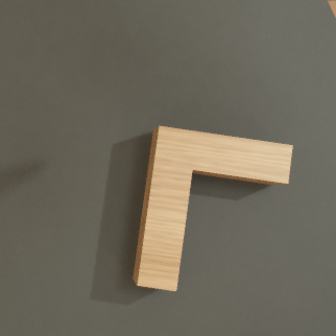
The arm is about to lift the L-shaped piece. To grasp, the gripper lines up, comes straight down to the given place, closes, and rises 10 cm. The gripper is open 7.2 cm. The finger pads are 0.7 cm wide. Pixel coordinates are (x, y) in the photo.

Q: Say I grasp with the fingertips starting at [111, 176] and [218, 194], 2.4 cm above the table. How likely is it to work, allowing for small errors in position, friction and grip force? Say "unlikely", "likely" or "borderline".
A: likely
